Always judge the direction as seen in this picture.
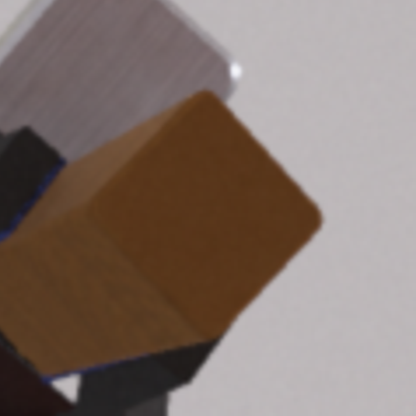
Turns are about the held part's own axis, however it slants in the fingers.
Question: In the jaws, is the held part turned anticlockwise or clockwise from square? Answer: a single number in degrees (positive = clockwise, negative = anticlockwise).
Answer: 6.8

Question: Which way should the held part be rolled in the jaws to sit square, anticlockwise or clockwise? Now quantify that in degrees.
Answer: Anticlockwise, 6.8 deg
